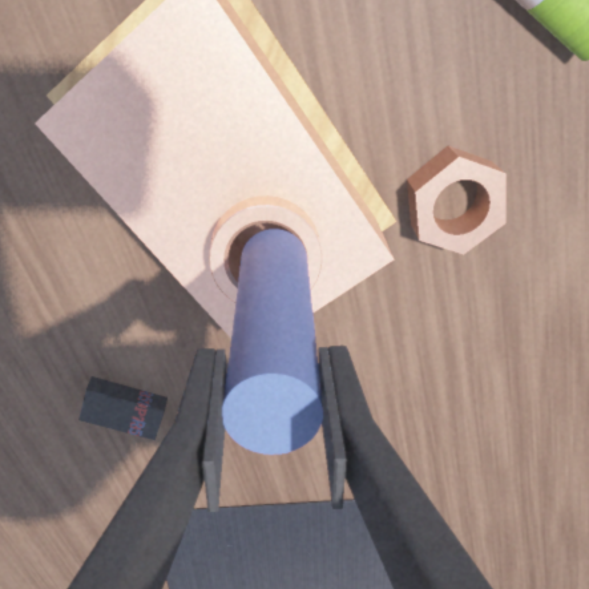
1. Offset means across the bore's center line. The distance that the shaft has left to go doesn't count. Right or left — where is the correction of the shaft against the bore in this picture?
Left
